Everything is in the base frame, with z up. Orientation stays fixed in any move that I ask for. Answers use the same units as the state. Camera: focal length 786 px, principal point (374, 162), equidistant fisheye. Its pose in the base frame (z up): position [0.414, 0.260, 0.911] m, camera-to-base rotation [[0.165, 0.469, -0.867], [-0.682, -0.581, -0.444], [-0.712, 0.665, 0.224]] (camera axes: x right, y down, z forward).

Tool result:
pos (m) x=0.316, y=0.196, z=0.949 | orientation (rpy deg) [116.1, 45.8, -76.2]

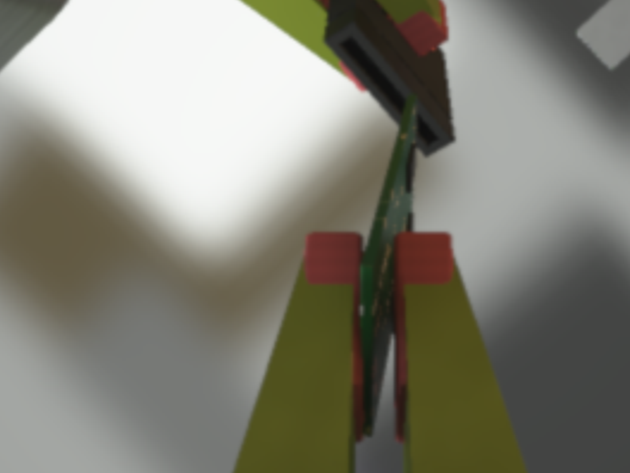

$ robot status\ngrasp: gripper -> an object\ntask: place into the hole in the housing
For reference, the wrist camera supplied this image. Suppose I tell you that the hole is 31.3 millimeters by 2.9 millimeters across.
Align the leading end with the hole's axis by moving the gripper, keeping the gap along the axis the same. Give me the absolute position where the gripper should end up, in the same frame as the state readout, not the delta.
x=0.316, y=0.202, z=0.948
